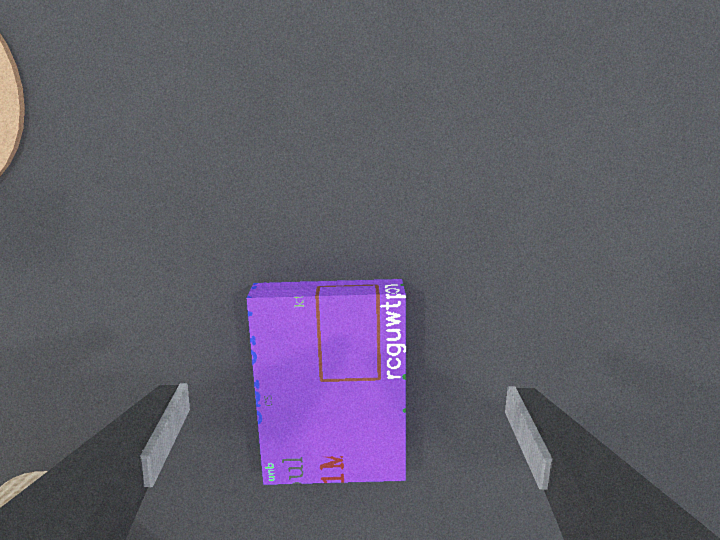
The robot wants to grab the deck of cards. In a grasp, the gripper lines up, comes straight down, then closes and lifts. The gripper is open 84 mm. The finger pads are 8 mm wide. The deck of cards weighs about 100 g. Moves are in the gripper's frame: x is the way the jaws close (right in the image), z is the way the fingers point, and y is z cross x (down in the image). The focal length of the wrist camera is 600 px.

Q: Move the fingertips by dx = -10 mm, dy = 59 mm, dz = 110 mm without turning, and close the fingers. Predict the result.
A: It's held firmly, and lifts cleanly.
